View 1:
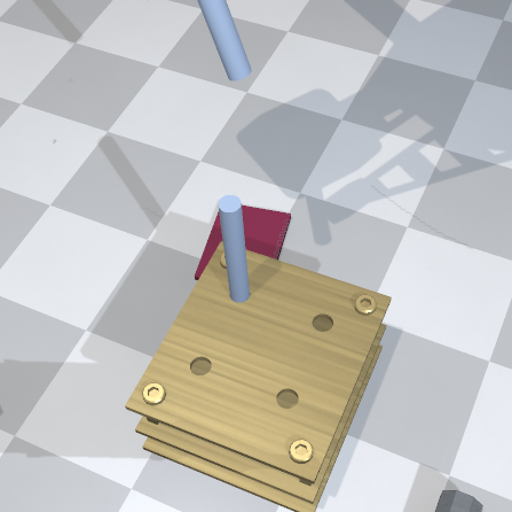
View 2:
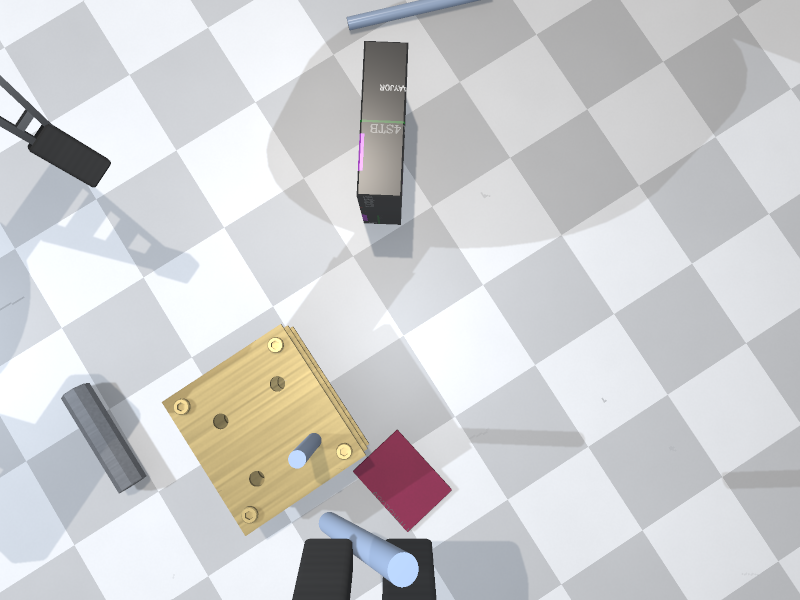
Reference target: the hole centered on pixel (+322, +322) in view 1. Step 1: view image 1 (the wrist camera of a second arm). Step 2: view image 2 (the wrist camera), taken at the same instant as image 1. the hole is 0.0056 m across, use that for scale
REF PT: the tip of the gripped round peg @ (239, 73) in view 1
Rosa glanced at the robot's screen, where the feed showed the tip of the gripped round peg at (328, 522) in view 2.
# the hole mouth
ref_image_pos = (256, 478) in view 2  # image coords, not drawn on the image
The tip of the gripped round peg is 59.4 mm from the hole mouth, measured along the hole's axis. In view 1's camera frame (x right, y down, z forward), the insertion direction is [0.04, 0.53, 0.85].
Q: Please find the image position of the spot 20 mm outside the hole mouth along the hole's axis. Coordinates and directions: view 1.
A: (325, 278)
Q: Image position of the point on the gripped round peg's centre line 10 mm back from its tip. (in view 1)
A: (223, 31)
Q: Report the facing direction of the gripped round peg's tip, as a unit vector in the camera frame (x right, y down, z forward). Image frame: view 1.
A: [0.32, 0.64, 0.70]
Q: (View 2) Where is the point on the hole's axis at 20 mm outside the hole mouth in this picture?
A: (242, 492)
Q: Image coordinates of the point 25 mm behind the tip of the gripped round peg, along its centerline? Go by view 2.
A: (351, 536)
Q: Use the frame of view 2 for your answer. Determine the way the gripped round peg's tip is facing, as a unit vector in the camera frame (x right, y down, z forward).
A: [-0.30, 0.22, 0.93]
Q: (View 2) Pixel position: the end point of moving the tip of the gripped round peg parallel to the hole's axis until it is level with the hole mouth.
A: (347, 474)
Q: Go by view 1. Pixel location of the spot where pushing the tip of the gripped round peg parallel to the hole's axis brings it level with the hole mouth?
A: (253, 245)
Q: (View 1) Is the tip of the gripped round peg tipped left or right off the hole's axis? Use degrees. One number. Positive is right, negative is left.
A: 16
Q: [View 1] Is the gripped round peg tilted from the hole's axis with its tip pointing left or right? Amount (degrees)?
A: 16° right
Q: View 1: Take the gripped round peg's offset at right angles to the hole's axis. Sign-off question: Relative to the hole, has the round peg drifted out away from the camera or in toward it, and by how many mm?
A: Out away from the camera, 26.3 mm
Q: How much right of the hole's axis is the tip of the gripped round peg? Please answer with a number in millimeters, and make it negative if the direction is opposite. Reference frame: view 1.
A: -18.5
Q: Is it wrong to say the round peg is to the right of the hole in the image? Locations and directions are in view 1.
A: Yes
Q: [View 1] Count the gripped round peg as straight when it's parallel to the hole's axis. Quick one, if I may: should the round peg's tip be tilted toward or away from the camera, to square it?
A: Away
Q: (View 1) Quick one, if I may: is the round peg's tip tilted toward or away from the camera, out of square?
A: Toward
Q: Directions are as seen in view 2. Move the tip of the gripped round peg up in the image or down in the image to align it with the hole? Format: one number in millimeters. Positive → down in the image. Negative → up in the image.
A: 1.3
